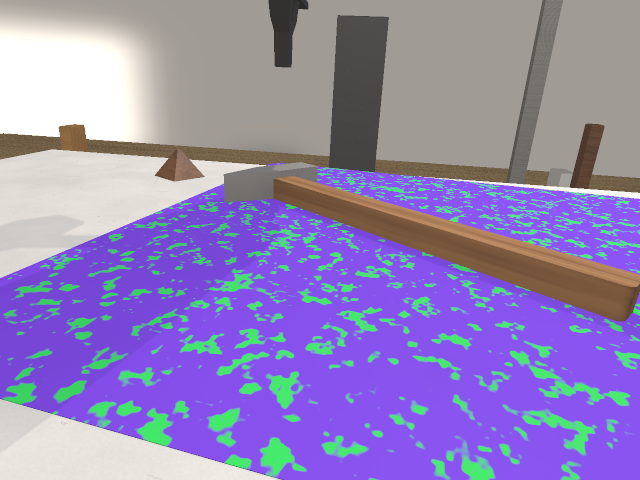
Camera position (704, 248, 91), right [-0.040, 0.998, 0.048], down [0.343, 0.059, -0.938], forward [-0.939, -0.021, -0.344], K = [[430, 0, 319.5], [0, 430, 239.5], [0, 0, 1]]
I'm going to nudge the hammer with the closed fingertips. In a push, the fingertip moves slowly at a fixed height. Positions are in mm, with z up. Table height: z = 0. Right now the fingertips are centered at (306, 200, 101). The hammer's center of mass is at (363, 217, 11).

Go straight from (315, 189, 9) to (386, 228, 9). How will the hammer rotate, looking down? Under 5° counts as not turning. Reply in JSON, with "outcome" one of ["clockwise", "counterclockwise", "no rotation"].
{"outcome": "no rotation"}
